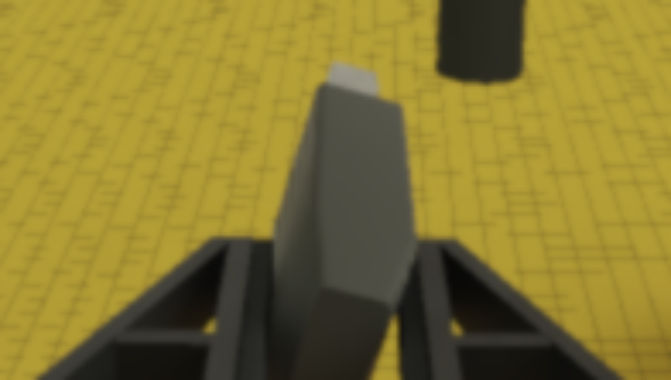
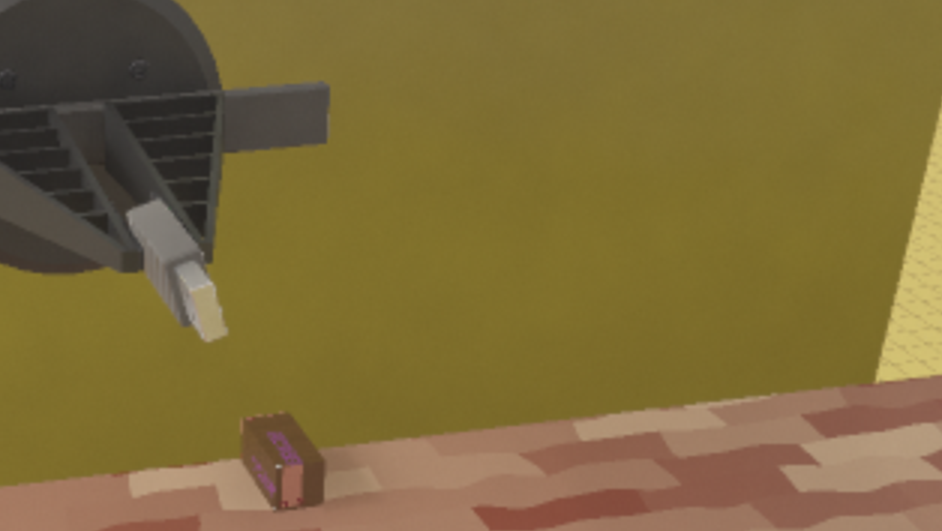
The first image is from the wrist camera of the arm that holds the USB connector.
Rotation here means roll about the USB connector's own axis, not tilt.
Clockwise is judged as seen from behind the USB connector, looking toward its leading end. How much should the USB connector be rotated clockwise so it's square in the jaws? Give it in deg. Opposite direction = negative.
-16.0
